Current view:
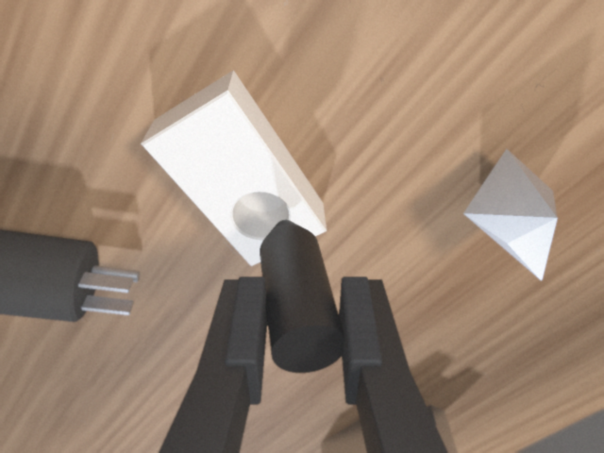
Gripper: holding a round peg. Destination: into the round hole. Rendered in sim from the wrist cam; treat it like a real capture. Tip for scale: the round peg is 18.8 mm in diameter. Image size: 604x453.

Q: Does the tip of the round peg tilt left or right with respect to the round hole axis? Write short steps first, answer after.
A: Tip at (284, 227)
30 mm back along its center line: (298, 293)
If it were straight, that would be at (285, 293)
The difference has a component of 12.6 px right
At about 3.58 px/mm, that's 12.6 / 3.58 = 3.5 mm
Its back end leans asin(3.5 / 30) = 7° that way, so its tip points left
So: Left
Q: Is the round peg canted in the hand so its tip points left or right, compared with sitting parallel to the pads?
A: Left
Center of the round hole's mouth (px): (260, 216)
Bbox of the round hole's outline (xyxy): [232, 193, 288, 238]
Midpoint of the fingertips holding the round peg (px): (303, 298)
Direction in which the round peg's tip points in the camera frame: [-0.15, -0.60, 0.78]
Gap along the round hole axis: 5.9 mm
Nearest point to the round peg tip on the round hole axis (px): (260, 227)
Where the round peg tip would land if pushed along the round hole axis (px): (284, 217)
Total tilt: 7°
